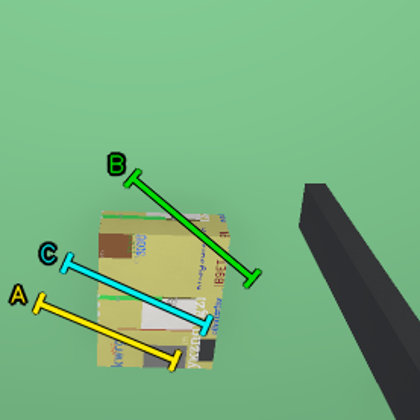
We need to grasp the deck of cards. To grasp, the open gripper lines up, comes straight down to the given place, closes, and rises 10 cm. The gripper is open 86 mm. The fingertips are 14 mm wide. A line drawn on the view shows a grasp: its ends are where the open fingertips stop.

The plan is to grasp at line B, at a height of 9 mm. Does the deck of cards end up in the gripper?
No.
